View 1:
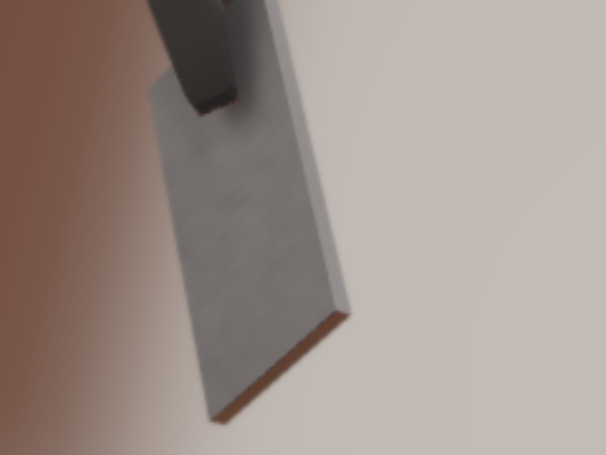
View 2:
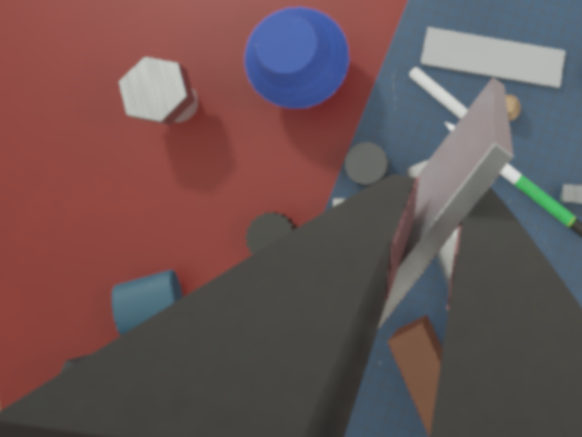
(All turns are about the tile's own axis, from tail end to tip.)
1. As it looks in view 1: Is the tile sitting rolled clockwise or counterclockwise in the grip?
Counterclockwise
